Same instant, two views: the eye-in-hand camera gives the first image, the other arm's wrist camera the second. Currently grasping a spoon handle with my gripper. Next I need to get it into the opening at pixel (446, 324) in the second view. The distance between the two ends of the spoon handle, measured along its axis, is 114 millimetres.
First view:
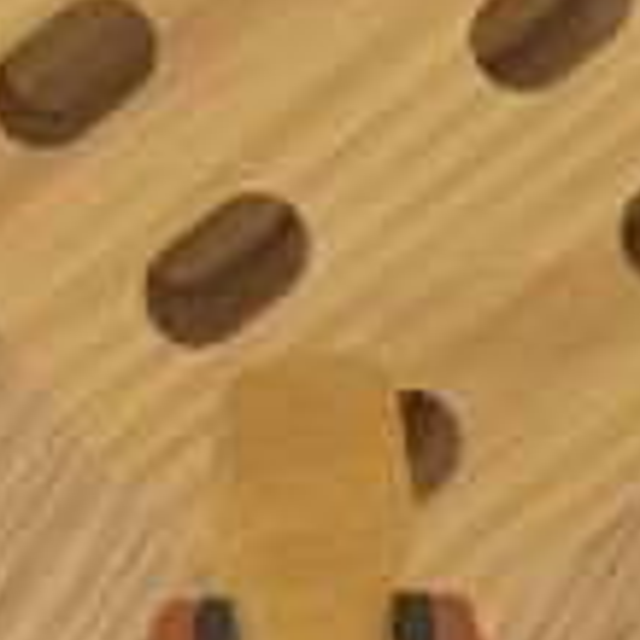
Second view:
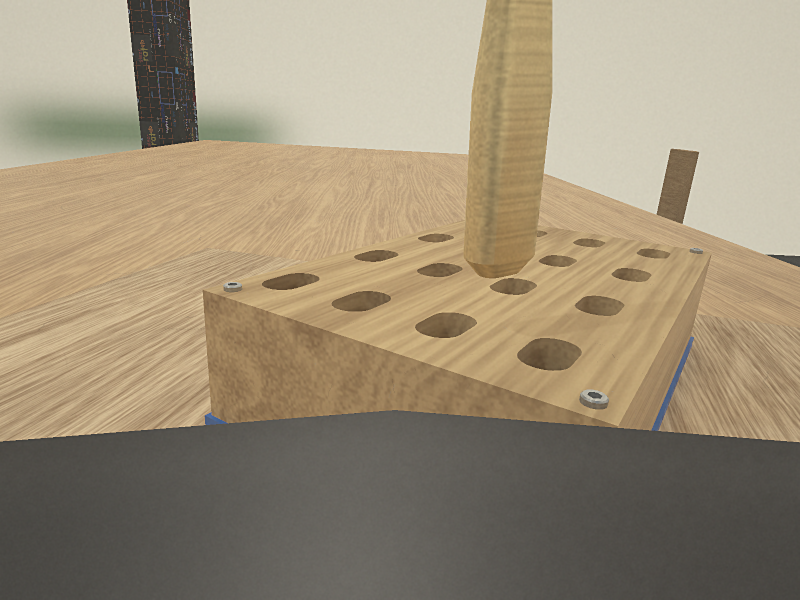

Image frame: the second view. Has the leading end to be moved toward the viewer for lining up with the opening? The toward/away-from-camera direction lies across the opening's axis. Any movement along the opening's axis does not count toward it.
no
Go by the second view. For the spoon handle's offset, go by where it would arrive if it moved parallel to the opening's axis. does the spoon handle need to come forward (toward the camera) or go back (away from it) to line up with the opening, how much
back, 5 mm
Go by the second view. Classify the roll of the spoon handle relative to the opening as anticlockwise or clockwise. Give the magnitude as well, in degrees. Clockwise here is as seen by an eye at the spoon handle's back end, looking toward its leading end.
clockwise, 27 deg
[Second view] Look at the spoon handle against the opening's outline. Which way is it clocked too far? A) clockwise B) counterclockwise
A
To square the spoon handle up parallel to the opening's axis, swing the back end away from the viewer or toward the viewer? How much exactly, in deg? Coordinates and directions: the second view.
away, 5 deg
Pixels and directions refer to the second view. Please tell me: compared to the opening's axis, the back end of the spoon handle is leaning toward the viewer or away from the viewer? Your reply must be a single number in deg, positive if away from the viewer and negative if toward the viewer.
-5
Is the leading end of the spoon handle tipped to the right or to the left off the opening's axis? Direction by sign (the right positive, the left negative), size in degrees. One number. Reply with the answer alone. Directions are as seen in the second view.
2
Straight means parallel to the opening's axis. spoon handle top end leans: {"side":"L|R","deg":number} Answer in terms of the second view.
{"side":"L","deg":2}
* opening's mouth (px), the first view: x=227, y=270
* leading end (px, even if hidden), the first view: x=307, y=395
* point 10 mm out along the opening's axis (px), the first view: x=231, y=288
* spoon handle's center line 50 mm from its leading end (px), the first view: x=312, y=588
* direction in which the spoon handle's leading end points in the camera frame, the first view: [-0.02, -0.01, 1.00]
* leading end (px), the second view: x=498, y=272
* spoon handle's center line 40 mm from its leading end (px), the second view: x=514, y=73
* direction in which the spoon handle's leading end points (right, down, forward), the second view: [0.00, 0.91, 0.41]
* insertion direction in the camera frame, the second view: [-0.05, 0.94, 0.34]
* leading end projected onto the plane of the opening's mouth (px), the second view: x=490, y=336
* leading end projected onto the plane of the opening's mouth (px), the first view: x=295, y=359
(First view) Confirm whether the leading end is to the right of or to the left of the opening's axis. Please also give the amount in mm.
right, 7 mm
